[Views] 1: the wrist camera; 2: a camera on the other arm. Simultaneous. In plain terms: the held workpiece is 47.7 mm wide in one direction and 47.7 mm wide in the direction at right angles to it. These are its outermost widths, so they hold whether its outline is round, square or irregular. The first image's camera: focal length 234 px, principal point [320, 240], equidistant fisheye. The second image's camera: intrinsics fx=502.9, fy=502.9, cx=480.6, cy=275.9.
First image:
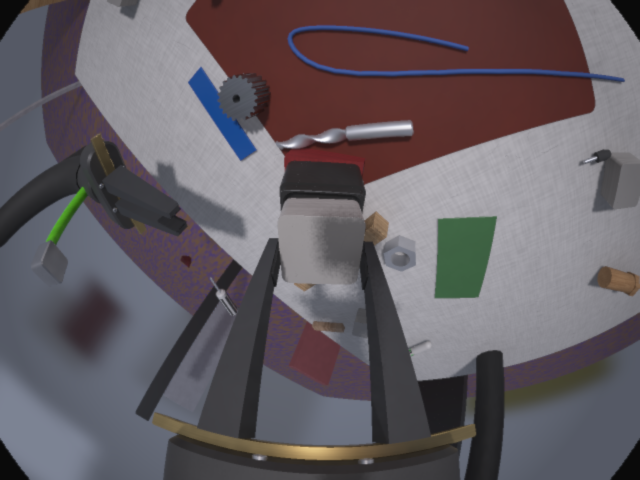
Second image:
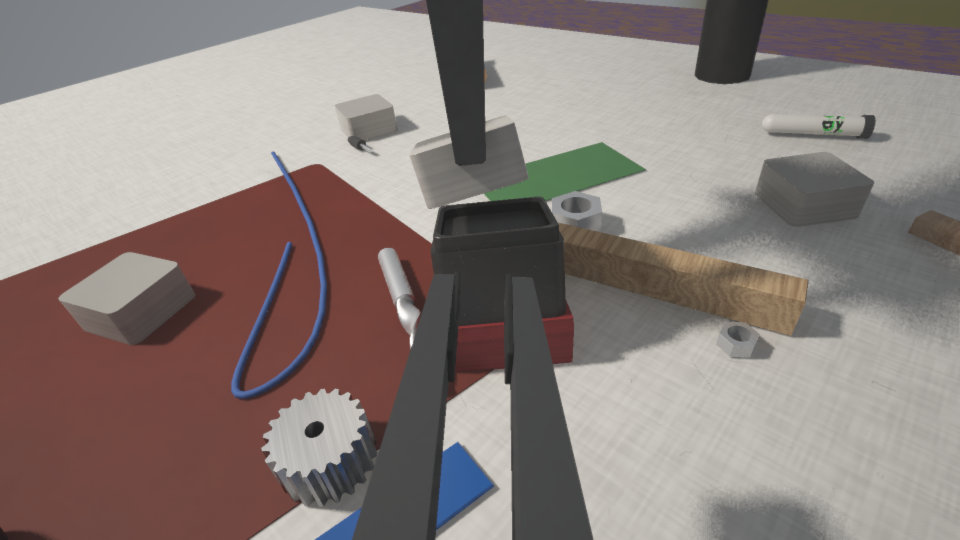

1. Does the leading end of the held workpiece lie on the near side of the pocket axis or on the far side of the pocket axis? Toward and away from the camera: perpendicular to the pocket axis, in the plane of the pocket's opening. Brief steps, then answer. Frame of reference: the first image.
The first image: leading end at [320, 232], pocket at [320, 224]
The second image: leading end at [476, 184], pocket at [493, 214]
Let g be the gap along the axis, d the offset away from the first image's camera, and s the offset to the right in the first image
s ≈ 0.2 mm
In the first image it looks 4.8 mm out along the axis: 0.63 g + 0.77 d = 4.8
In the second image it looks 15.2 mm out along the axis: 0.96 g + 0.01 d + 0.27 s = 15.2
Solving: g = 15.8 mm, d = -6.7 mm
So: near side

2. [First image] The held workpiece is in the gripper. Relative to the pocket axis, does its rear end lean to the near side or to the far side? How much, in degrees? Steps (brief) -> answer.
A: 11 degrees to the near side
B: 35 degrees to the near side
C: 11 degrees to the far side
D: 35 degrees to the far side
If it were straight, the held workpiece would be seen about 41° from end-on
It's seen about 30° from end-on
Its rear end leans 41 - 30 = 11° to the near side, so its leading end points to the far side
So: A

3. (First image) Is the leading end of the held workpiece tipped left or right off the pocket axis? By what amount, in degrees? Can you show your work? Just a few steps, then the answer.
Leading end at [320, 232]
20 mm back along its center line: [320, 248]
If it were straight, that would be at [320, 253]
The difference has a component of 0.4 px right
At about 1.67 px/mm, that's 0.4 / 1.67 = 0.2 mm
Its rear end leans asin(0.2 / 20) = 1° that way, so its leading end points left
So: left, 1 degree

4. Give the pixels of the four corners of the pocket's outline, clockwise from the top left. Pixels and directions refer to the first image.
[284, 193], [360, 197], [350, 250], [288, 247]

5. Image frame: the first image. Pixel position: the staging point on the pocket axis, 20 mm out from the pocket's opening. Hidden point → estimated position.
[320, 243]

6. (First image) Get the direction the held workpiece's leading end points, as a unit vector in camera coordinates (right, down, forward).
[0.01, -0.53, 0.85]

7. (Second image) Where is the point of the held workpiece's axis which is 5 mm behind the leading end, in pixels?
[473, 174]

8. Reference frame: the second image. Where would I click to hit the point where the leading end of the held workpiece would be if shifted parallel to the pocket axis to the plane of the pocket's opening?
[479, 216]

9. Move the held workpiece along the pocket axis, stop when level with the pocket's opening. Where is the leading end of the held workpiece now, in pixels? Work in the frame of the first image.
[321, 217]

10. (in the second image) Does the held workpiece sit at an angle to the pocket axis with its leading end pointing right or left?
right
